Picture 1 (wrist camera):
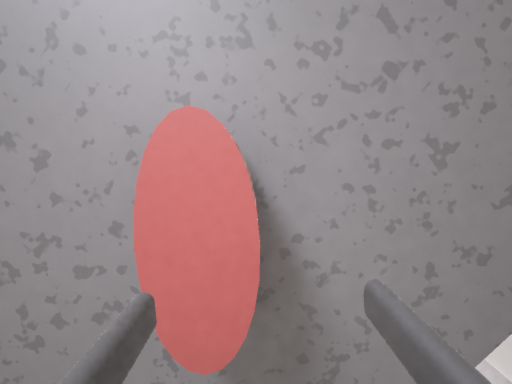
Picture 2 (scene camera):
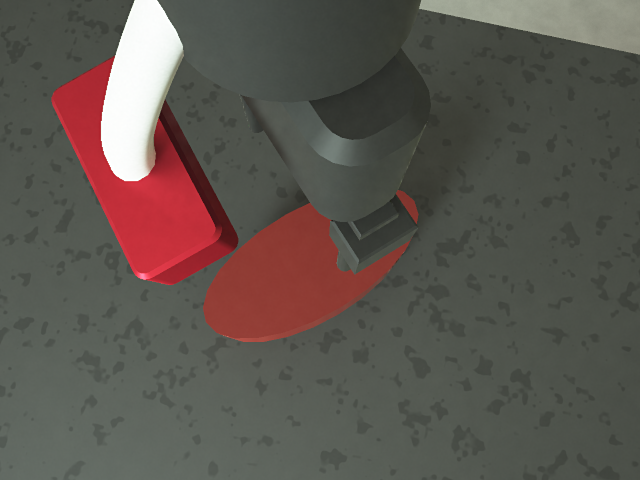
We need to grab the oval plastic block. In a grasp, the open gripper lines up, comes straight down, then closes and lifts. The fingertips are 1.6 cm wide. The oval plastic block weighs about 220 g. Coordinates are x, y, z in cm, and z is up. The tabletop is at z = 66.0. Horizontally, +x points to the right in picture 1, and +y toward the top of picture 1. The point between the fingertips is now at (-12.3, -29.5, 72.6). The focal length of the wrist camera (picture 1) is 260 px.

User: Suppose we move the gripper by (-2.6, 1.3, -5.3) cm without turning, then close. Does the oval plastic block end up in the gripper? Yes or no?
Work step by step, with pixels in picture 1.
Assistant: Open fingertips: (145, 237) and (282, 230)
Their height above the table: 1.3 cm
Way in: clear.
The fingers overlap it by 2.6 cm from their tips.
Width at the pads: 6.0 cm
Once gripped, the pads press on it head-on.
Weight: about 220 g
Center of mass: (204, 237), 0.0 cm horizontally from the middle of where it's gripped
The pads can hold that.
Answer: Yes

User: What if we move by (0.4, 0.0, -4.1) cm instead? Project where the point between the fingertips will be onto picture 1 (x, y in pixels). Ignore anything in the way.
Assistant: (264, 262)

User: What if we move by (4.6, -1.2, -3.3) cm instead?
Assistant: (346, 290)
